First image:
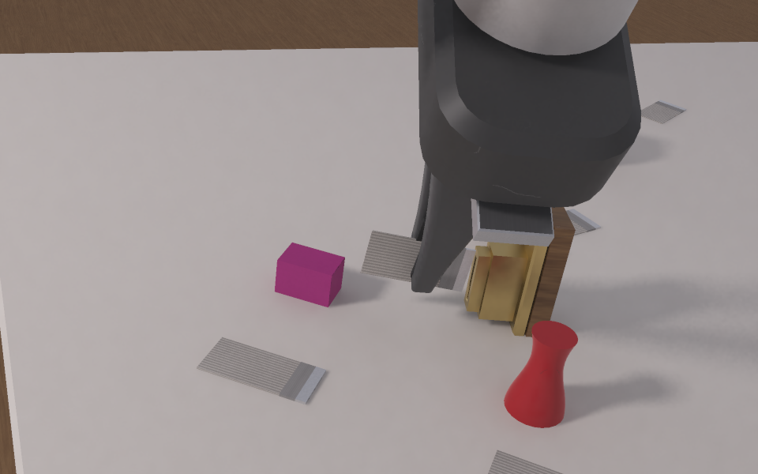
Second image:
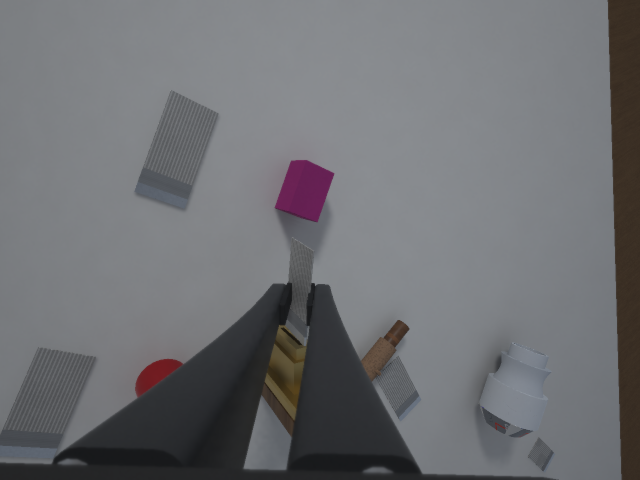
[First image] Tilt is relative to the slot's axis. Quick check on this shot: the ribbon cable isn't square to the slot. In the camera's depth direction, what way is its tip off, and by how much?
Away from the camera, 2°
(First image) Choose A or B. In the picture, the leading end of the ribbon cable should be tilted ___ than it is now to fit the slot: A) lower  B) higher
B
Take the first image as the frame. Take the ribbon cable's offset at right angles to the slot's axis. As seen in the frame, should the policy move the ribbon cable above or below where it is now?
Below
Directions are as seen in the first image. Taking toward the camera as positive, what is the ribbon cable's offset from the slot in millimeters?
1.8 mm
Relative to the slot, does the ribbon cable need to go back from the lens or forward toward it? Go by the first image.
Back from the lens, 1.8 mm.
